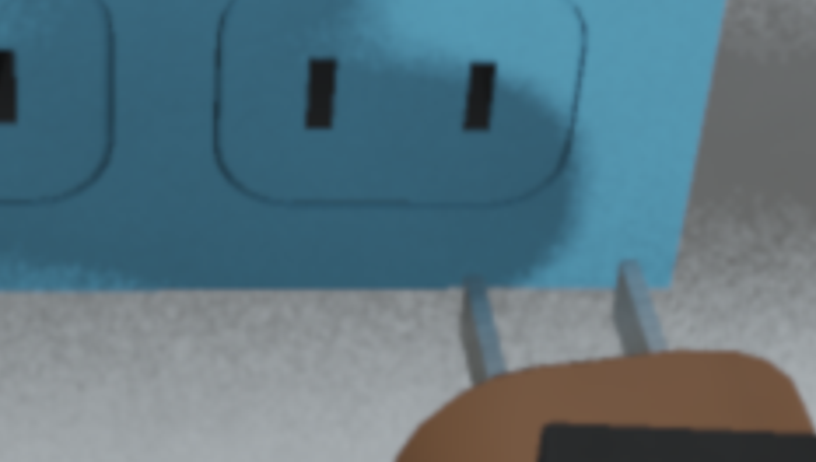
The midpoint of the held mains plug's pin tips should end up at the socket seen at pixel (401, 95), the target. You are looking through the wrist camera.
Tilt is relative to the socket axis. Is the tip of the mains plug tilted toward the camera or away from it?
toward

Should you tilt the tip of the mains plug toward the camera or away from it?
away

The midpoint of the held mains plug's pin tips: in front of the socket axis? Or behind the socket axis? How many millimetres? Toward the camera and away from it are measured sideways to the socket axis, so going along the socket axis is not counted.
14.9 mm behind

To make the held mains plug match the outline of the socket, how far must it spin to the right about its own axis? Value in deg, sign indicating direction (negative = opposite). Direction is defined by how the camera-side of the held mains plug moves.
1.8

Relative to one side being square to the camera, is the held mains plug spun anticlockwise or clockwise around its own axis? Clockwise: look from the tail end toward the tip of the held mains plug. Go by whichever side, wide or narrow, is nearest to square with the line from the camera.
Clockwise

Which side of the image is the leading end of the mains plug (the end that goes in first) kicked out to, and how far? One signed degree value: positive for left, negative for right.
5.5°

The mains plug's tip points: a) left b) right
a

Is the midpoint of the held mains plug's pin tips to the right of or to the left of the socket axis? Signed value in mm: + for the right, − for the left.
10.0
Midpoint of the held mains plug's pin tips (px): [547, 292]
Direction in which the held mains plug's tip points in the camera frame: [-0.28, -0.52, 0.81]
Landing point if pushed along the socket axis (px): [537, 219]
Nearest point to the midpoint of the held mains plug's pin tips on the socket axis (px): [405, 165]
